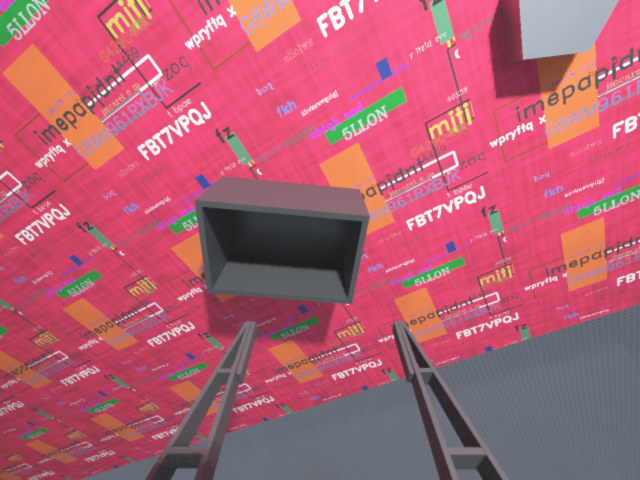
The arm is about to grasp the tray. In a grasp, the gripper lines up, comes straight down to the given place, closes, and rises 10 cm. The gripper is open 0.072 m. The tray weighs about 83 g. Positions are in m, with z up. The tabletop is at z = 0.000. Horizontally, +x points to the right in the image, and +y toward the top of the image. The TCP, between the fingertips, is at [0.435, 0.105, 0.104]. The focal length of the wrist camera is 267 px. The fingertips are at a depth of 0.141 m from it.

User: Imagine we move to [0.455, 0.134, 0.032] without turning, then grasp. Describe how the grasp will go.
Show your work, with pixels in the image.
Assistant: Open fingertips: [302, 220] and [404, 219]
Their height above the table: 0.032 m
Way in: clear.
The fingers overlap it by 0.020 m from their tips.
Width at the pads: 0.004 m
Once gripped, the pads press on it head-on.
Weight: about 83 g
Center of mass: [287, 235], 0.057 m horizontally from the middle of where it's gripped
The pads can hold that.
Answer: It's held firmly, and lifts cleanly.
